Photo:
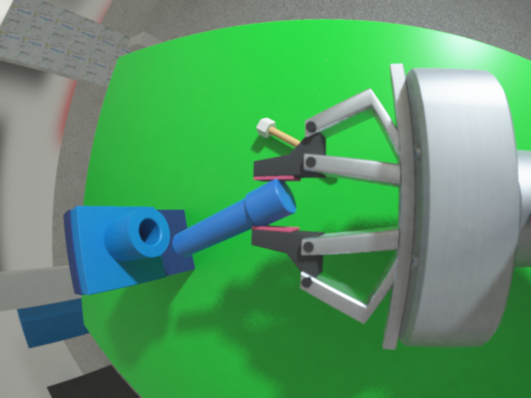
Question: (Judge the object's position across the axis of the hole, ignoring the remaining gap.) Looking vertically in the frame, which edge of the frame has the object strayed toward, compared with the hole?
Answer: The bottom edge

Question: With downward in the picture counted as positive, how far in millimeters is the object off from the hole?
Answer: +13.4 mm

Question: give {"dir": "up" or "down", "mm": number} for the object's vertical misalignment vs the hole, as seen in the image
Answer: {"dir": "down", "mm": 13.4}

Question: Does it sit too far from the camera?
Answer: Yes.

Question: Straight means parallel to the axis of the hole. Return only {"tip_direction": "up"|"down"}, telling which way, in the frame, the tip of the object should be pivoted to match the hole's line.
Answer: {"tip_direction": "up"}

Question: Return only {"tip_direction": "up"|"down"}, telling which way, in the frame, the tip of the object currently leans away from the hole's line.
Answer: {"tip_direction": "down"}
